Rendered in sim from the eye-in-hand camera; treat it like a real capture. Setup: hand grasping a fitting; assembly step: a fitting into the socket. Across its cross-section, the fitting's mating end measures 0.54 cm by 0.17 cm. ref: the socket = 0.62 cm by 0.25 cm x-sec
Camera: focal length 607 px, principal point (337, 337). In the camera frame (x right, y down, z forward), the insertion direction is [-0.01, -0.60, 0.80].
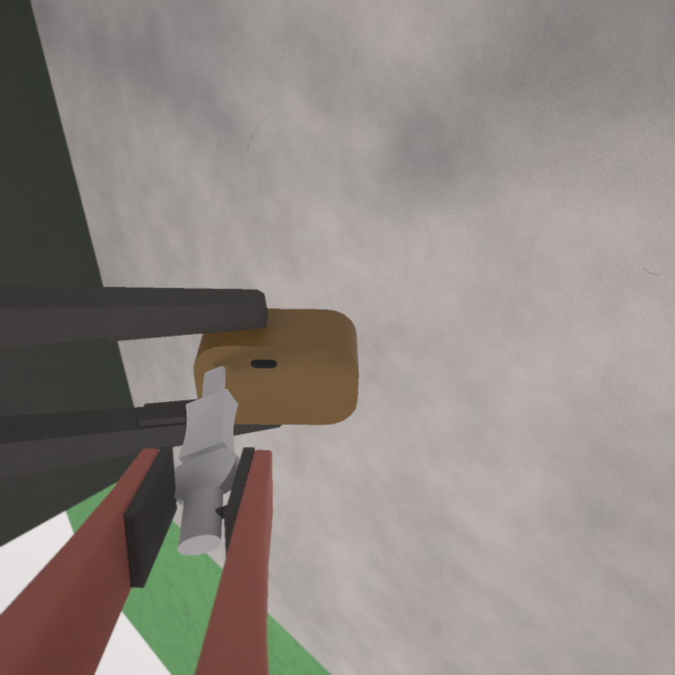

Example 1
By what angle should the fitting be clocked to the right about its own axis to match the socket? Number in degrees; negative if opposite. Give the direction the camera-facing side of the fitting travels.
23
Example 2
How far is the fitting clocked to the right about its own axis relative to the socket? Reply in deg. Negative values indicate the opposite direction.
-23
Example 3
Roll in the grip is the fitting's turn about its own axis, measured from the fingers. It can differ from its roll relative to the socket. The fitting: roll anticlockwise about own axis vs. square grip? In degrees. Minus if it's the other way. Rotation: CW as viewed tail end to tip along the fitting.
23
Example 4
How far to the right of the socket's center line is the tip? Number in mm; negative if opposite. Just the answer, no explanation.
-10.9
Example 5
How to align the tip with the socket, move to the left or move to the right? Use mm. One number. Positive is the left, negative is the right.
-10.9
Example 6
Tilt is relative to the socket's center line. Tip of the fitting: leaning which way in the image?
Left
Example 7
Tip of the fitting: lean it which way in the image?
Right
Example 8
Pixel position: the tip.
(215, 371)
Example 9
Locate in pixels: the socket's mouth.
(263, 364)
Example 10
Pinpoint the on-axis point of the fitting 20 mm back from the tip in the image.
(209, 433)
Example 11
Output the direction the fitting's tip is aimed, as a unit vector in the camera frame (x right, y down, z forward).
[-0.10, -0.61, 0.79]
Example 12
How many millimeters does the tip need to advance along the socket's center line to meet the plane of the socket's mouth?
2.8 mm
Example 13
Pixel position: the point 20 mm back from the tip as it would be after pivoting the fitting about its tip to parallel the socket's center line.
(200, 433)
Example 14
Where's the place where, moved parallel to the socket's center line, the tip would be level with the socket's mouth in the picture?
(217, 363)
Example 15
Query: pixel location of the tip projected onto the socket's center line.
(262, 371)
